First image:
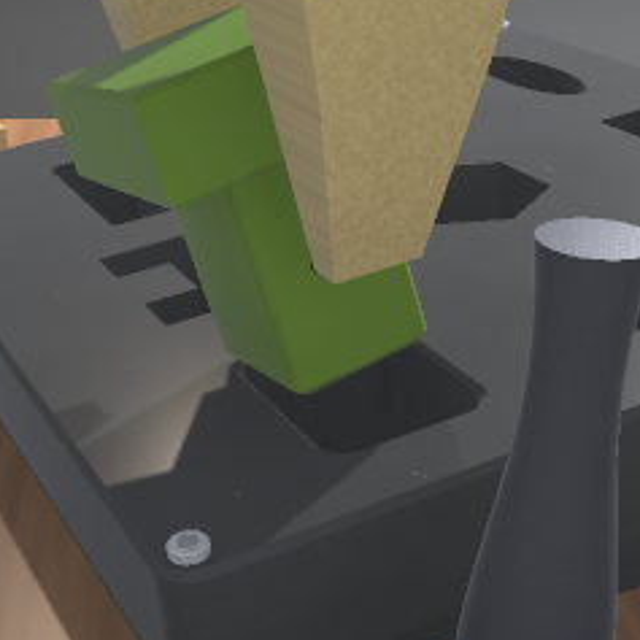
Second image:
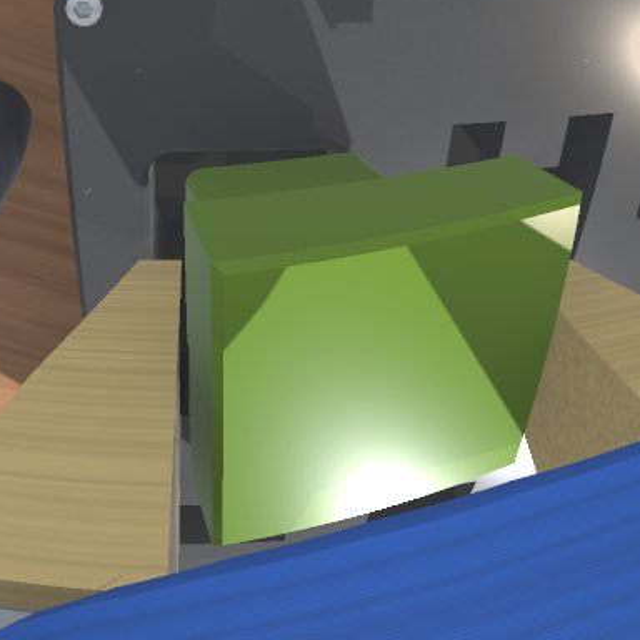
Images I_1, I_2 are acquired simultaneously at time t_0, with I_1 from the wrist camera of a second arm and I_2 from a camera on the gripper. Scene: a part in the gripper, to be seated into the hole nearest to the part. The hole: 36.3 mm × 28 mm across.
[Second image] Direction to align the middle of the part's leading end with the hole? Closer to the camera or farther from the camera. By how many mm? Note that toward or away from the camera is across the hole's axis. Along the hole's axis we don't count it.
Farther, 3 mm
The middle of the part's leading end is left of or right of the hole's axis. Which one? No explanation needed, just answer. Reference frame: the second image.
Right
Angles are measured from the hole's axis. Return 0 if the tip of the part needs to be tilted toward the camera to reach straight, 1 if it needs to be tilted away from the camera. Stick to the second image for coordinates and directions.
0
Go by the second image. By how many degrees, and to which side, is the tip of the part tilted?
12.0° to the left
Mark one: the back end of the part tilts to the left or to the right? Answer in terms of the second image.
right
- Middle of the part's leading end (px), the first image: (323, 346)
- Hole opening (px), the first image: (355, 378)
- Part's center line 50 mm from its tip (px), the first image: (223, 36)
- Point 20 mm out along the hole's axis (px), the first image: (347, 264)
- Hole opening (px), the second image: (248, 218)
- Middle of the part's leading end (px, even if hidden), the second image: (274, 219)
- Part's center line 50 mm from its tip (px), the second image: (401, 394)
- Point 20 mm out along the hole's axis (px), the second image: (258, 286)
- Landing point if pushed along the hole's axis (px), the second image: (270, 203)
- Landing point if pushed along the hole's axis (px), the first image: (325, 375)
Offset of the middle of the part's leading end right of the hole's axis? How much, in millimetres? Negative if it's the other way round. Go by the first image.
-5
